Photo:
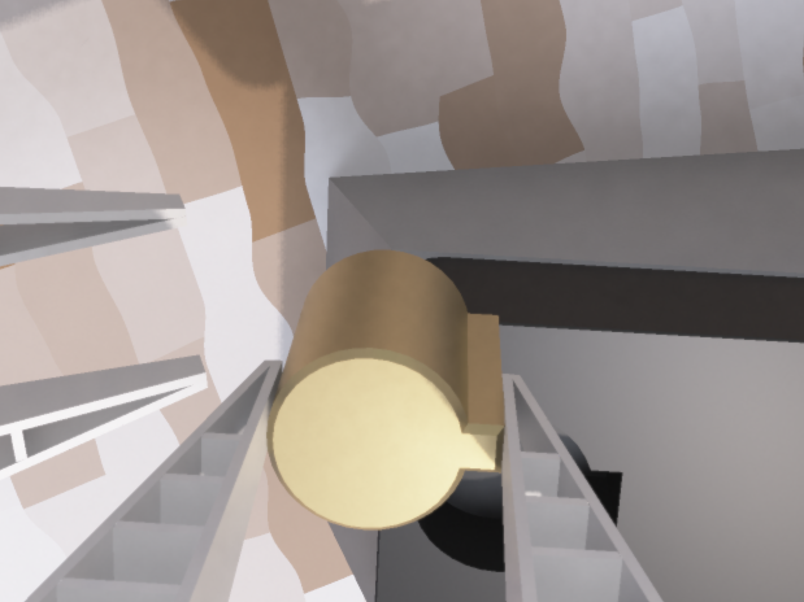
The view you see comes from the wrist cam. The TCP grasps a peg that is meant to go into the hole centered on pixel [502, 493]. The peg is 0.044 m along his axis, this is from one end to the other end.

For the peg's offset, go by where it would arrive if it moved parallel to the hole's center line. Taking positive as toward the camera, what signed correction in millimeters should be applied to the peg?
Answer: -35.9 mm

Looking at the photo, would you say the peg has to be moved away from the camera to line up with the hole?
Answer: Yes

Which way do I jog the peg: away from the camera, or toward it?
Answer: away

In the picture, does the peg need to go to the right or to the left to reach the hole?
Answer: It needs to go to the right.

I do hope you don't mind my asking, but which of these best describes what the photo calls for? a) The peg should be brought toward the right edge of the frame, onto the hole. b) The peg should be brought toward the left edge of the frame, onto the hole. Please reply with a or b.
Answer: a

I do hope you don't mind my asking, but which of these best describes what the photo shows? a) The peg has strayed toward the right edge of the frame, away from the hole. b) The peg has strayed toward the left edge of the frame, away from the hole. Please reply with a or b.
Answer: b
